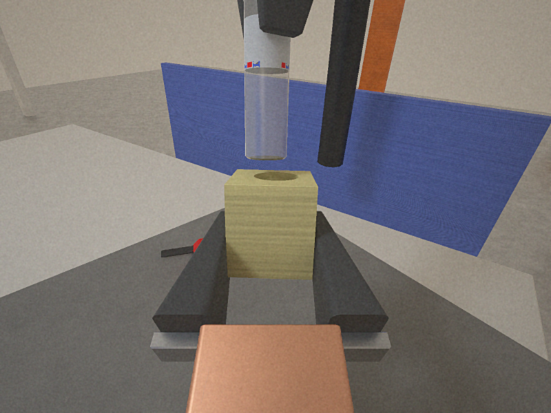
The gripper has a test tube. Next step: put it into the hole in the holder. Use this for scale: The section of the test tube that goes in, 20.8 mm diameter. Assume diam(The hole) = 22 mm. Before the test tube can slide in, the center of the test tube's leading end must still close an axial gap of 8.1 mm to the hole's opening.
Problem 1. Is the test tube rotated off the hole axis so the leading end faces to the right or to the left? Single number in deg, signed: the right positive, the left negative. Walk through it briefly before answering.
Leading end at (266, 157)
50 mm back along its center line: (267, 46)
If it were straight, that would be at (267, 46)
The difference has a component of 0.0 px to the right
At about 2.21 px/mm, that's 0.0 / 2.21 = 0.0 mm
Its rear end leans asin(0.0 / 50) = 0° that way
Answer: 0
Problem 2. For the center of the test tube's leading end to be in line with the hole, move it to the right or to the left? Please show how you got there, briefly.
Leading end at (266, 157), hole at (276, 176)
Gap along the axis ≈ 8.1 mm
Pushed straight in, it lands at (265, 173)
Its miss has a component of 10.4 px to the left
Scale that way ≈ 1.99 px/mm
Offset = 10.4 / 1.99 = 5.2 mm
Answer: right
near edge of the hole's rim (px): (276, 180)
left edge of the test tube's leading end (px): (247, 157)
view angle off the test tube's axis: 82 degrees
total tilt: 0 degrees
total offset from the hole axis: 7.8 mm
